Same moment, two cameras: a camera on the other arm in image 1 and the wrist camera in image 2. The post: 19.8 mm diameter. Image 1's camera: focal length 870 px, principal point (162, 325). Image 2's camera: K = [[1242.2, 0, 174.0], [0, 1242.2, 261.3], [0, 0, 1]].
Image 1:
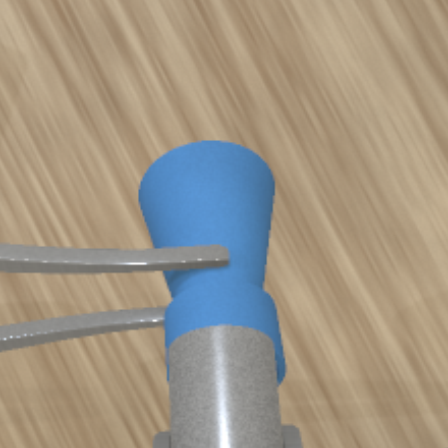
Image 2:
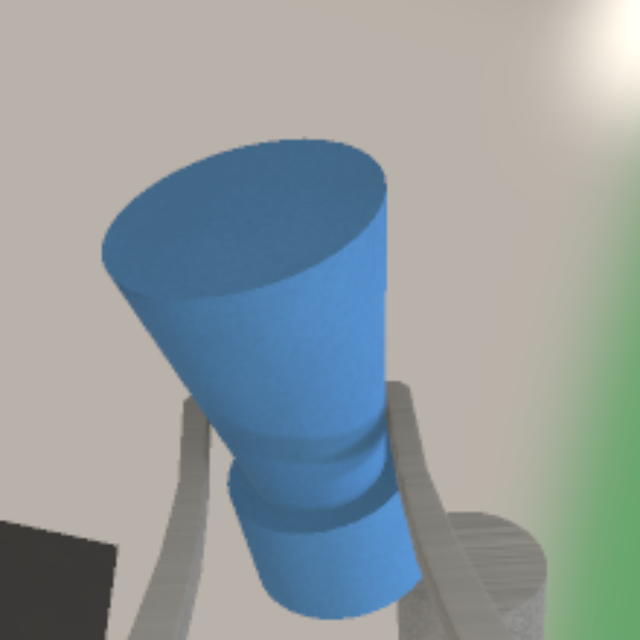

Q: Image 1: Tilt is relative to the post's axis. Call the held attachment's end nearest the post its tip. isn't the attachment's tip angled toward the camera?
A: yes

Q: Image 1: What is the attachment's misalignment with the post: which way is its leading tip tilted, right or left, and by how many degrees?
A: Right, 2.2 degrees

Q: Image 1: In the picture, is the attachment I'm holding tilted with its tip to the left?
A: No

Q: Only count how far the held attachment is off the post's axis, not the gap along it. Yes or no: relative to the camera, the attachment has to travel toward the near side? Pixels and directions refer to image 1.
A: Yes

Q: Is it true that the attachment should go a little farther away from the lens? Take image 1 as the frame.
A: No

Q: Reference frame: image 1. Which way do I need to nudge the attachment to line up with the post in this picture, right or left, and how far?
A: Left, 0.8 mm

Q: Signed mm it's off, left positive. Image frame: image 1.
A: -0.8 mm
